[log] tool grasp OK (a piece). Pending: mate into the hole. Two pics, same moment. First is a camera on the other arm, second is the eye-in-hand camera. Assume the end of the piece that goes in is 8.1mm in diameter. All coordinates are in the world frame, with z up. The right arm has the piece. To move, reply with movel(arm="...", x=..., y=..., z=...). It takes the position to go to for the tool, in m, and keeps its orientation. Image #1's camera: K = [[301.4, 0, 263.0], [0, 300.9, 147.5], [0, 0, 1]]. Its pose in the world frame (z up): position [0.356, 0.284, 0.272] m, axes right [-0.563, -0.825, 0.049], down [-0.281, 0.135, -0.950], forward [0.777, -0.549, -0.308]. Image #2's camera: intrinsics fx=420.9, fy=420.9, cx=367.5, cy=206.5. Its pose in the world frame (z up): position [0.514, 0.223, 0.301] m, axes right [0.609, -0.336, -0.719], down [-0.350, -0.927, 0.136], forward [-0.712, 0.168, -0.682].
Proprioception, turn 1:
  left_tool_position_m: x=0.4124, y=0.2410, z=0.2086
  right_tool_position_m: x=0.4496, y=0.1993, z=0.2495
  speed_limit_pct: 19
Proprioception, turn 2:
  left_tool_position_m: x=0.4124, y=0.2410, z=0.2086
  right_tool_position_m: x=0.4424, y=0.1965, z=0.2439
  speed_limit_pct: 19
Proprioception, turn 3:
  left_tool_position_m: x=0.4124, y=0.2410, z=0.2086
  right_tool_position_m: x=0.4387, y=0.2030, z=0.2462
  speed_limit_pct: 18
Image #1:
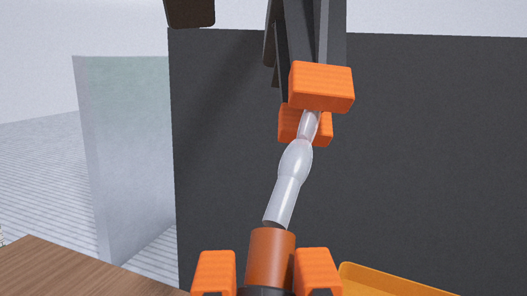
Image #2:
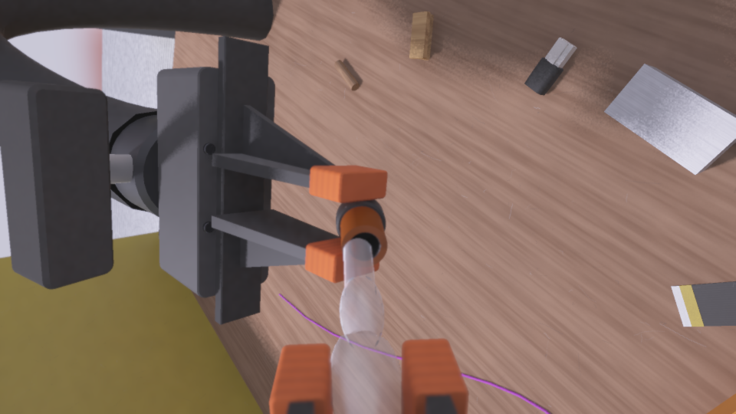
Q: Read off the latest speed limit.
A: 18%
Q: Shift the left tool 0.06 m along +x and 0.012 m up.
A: movel(arm="left", x=0.4724, y=0.2410, z=0.2206)
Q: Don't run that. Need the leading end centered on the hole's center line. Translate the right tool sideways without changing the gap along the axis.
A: movel(arm="right", x=0.4398, y=0.2021, z=0.2445)
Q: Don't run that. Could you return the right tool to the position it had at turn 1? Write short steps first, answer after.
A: Now at x=0.4387, y=0.2030, z=0.2462
Move by x=0.0109, y=-0.0037, z=0.0033
x: 0.4387 + 0.0109 = 0.4496
y: 0.2030 - 0.0037 = 0.1993
z: 0.2462 + 0.0033 = 0.2495
So: movel(arm="right", x=0.4496, y=0.1993, z=0.2495)
